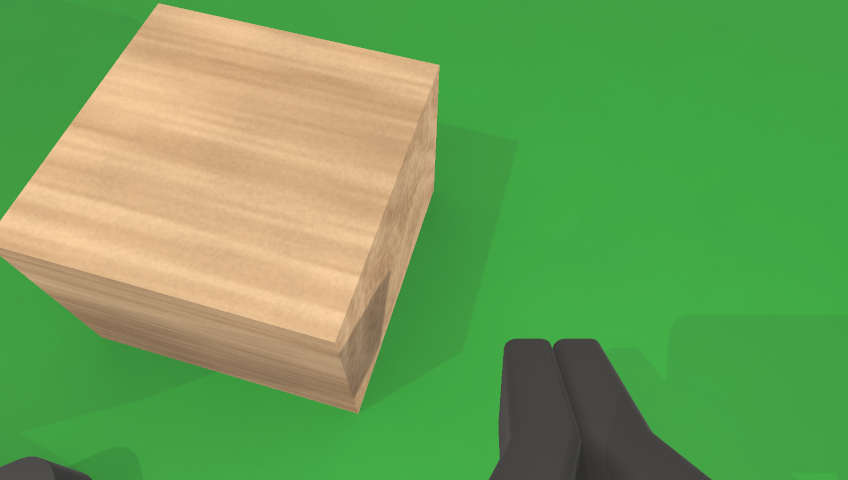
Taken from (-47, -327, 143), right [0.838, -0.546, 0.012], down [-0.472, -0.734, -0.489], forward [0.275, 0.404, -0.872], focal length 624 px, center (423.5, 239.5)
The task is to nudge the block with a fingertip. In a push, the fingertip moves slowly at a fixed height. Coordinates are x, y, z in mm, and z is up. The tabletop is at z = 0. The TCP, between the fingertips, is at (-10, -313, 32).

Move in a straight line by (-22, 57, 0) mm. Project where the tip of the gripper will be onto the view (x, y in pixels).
(294, 215)

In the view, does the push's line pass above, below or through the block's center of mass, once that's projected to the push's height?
Through it

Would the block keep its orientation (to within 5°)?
Yes.
